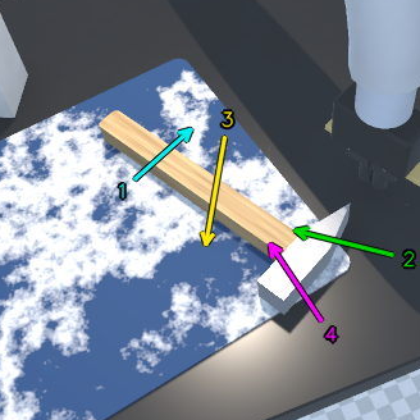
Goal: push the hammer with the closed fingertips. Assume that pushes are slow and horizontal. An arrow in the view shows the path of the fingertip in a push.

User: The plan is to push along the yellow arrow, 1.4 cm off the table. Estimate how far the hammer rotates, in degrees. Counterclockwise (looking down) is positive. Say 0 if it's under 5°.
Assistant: 44
